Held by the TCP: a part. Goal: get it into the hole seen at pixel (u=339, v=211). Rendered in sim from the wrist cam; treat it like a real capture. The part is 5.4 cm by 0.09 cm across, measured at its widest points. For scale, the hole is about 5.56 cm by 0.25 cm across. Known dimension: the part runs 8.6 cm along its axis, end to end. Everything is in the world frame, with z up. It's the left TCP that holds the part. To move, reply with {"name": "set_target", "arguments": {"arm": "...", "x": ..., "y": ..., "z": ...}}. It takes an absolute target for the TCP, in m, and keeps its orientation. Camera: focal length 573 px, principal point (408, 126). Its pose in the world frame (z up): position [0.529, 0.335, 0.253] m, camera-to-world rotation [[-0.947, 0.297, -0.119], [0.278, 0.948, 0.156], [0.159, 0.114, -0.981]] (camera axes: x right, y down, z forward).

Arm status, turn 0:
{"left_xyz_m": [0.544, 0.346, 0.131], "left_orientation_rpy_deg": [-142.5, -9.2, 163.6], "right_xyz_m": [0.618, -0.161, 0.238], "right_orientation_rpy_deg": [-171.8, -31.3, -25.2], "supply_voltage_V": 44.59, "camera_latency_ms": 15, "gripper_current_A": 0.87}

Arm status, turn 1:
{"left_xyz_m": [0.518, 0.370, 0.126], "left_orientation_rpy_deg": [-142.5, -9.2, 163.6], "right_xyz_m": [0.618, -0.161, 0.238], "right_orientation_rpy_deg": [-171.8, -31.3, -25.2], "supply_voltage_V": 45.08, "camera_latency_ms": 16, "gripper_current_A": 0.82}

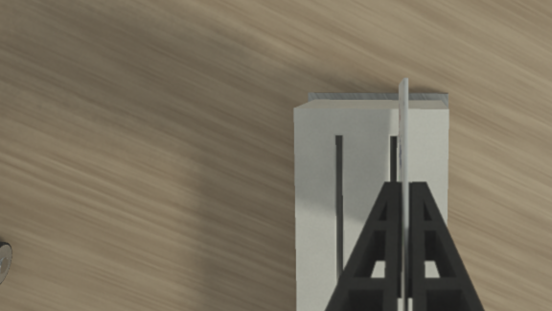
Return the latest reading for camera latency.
16 ms
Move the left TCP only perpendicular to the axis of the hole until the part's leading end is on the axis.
{"name": "set_target", "arguments": {"arm": "left", "x": 0.544, "y": 0.382, "z": 0.123}}
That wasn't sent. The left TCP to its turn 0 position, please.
{"name": "set_target", "arguments": {"arm": "left", "x": 0.544, "y": 0.346, "z": 0.131}}
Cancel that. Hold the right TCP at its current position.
{"name": "set_target", "arguments": {"arm": "right", "x": 0.618, "y": -0.161, "z": 0.238}}
